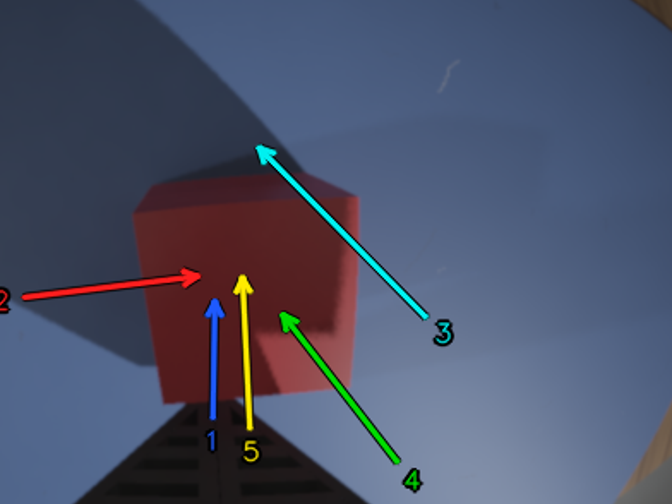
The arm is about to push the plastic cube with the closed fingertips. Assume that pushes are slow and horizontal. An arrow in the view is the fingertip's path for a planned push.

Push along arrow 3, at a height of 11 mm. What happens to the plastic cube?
It slides, and turns counterclockwise by about 30° (seen from above).
